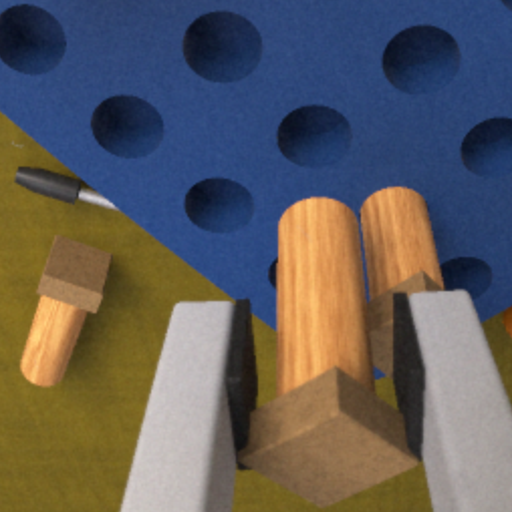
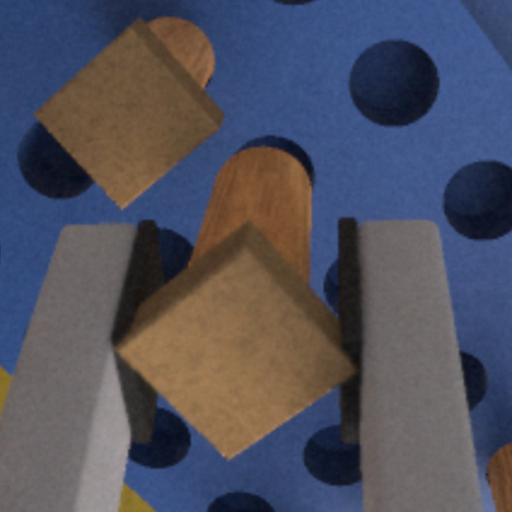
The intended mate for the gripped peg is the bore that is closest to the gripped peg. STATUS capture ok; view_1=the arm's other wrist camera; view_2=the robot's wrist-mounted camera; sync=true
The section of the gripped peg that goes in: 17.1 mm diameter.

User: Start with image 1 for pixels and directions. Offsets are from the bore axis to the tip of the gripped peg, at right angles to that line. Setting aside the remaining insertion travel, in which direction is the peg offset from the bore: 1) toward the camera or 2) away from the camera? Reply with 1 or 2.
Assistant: 2
